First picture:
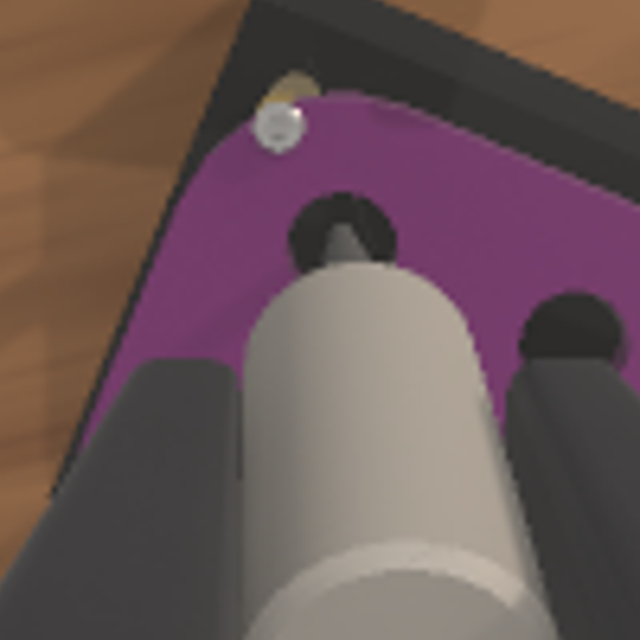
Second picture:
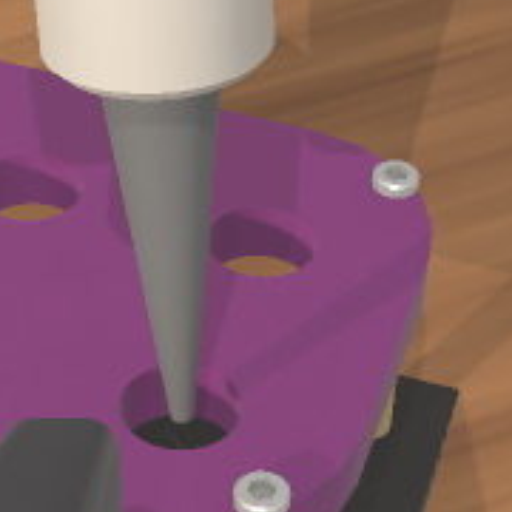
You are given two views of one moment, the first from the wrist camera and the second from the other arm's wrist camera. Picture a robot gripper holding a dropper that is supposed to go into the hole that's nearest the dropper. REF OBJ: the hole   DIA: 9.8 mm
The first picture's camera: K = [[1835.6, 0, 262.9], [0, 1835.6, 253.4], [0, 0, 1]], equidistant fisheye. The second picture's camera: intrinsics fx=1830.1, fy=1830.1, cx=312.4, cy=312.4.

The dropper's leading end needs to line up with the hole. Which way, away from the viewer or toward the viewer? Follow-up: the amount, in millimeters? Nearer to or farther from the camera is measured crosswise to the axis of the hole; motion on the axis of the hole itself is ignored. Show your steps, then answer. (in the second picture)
Tip at [182, 416], hole at [180, 405]
Gap along the axis ≈ 0.3 mm
Pushed straight in, it lands at [182, 418]
Its miss has a component of 12.8 px toward the viewer
Scale that way ≈ 8.83 px/mm
Offset = 12.8 / 8.83 = 1.4 mm
Final answer: 1.4 mm away
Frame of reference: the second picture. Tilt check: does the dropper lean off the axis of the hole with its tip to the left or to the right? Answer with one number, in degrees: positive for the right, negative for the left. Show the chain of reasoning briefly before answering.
Tip at [182, 416]
30 mm back along its center line: [159, 71]
If it were straight, that would be at [190, 104]
The difference has a component of 32.3 px to the left
At about 14.46 px/mm, that's 32.3 / 14.46 = 2.2 mm
Its rear end leans asin(2.2 / 30) = 4° that way, so its tip points to the right
Final answer: +4
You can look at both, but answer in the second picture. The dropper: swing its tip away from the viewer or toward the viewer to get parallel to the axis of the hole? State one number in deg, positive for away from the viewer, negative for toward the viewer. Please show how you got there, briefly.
Tip at [182, 416]
30 mm back along its center line: [159, 71]
If it were straight, that would be at [190, 104]
The difference has a component of 37.0 px away from the viewer
At about 8.23 px/mm, that's 37.0 / 8.23 = 4.5 mm
Its rear end leans asin(4.5 / 30) = 9° that way, so its tip points toward the viewer
Final answer: +9
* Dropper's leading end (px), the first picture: [341, 232]
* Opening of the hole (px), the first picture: [342, 248]
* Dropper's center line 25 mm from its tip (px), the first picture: [355, 335]
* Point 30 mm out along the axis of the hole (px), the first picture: [333, 316]
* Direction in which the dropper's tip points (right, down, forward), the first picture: [0.00, -0.31, 0.95]
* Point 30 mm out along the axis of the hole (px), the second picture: [188, 95]
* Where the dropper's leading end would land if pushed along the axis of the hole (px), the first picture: [341, 231]
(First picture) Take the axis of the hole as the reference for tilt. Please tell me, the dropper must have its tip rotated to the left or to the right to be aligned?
To the right.
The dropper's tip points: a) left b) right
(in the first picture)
a
